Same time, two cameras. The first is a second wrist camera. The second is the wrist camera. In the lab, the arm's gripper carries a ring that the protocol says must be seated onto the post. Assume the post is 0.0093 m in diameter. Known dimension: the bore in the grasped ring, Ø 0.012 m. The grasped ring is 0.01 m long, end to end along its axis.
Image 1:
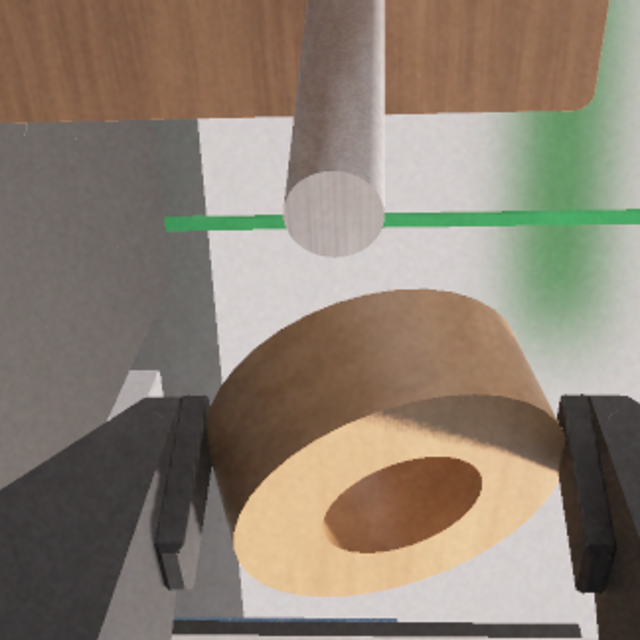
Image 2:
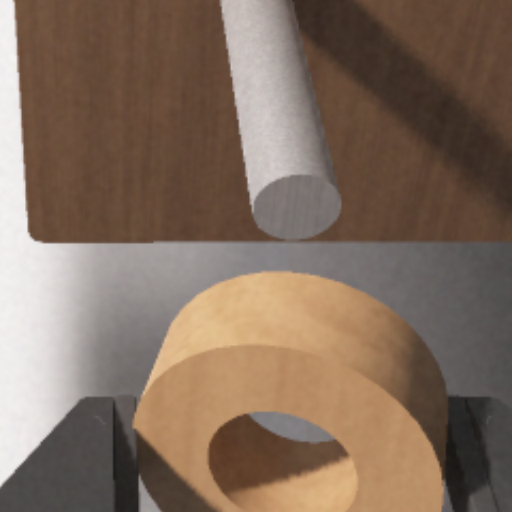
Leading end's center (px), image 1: (364, 403)
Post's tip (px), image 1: (333, 215)
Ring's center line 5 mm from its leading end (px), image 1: (383, 455)
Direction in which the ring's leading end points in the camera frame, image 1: [-0.26, -0.80, 0.54]
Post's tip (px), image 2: (296, 207)
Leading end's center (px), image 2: (299, 388)
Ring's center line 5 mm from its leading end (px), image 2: (290, 428)
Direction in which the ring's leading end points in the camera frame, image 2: [0.30, -0.43, 0.85]
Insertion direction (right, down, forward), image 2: [0.00, -0.58, 0.81]
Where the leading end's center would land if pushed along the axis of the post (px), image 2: (268, 201)
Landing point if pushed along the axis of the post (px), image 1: (367, 224)
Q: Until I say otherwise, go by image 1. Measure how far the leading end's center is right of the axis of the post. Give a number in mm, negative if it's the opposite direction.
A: +3.1
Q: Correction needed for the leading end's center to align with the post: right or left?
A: Left
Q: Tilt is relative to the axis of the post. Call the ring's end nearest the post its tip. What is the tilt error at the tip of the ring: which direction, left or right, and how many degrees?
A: Left, 18°
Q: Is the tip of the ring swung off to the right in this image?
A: No.
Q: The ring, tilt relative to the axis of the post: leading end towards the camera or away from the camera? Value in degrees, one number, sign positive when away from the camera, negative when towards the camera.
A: -8
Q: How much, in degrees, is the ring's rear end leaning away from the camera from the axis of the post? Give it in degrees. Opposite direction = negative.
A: +8
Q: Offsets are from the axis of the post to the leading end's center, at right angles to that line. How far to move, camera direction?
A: 0.8 mm toward the camera.
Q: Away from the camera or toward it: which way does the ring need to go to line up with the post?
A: toward
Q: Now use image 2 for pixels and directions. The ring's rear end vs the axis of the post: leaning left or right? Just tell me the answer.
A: Left
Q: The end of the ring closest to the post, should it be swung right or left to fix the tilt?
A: It should be swung left.
